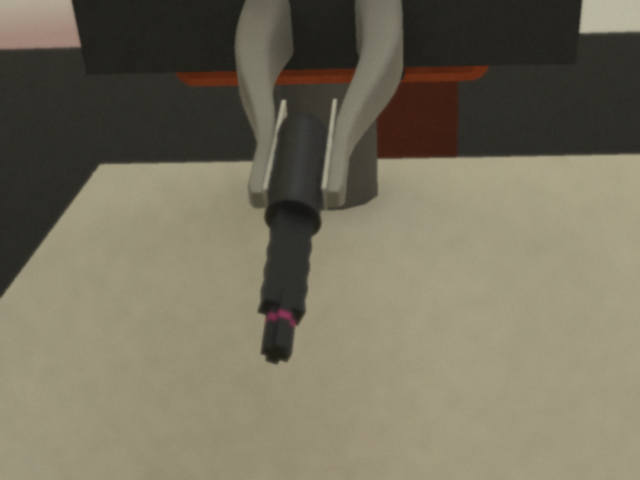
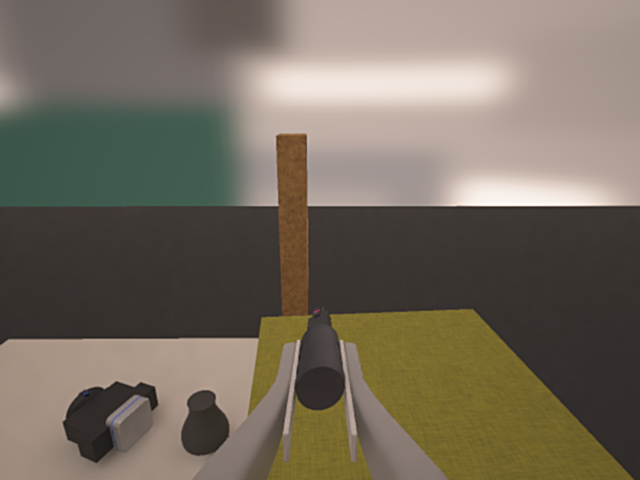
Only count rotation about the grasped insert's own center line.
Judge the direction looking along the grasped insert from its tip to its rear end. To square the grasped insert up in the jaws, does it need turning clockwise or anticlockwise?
Anticlockwise
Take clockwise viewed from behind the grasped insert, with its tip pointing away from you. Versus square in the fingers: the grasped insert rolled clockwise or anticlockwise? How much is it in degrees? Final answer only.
Anticlockwise, 26°
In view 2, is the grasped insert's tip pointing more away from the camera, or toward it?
Away
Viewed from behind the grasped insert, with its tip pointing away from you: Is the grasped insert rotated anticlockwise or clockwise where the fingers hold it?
Anticlockwise
